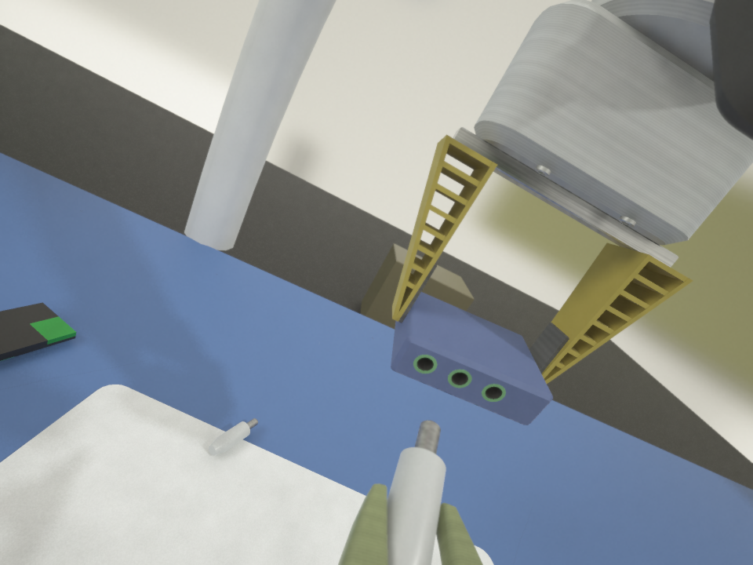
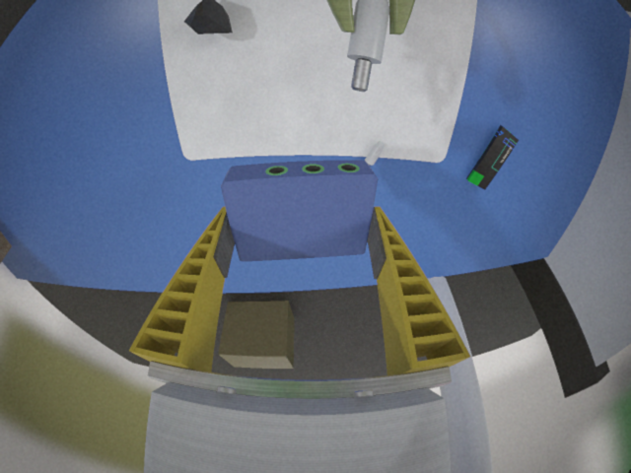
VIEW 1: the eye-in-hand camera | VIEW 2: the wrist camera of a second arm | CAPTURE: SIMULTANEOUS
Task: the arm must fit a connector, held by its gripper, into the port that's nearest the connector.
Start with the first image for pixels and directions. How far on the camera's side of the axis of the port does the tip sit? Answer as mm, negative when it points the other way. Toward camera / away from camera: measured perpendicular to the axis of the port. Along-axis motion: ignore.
3.4
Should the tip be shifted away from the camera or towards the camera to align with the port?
Away
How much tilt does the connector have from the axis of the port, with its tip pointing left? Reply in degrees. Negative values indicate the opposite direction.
-13
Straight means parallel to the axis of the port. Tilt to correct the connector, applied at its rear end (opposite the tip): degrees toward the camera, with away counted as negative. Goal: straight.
4°
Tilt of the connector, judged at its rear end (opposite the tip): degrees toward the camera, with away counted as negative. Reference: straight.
-4°
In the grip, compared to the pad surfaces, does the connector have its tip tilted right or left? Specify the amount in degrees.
14° right
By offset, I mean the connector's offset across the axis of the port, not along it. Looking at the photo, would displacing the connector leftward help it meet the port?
Yes
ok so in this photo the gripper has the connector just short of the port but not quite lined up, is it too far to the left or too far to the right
too far to the right
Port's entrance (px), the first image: [425, 364]
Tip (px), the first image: [430, 425]
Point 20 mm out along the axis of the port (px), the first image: [426, 407]
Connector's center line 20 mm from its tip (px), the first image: [414, 501]
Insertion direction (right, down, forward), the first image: [0.11, -0.42, 0.90]
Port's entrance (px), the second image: [348, 167]
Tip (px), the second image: [358, 90]
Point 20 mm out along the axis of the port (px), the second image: [352, 116]
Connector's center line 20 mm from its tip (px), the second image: [368, 35]
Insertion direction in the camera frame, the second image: [0.00, 0.77, 0.64]
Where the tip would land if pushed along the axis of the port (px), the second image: [352, 171]
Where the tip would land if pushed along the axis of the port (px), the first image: [427, 356]
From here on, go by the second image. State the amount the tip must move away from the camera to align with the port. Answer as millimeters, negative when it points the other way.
3.2
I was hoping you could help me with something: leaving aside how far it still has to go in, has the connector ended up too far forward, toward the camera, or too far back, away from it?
forward
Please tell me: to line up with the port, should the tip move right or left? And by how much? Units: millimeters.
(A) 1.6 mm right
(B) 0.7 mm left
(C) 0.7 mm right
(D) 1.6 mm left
D
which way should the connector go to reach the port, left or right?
left
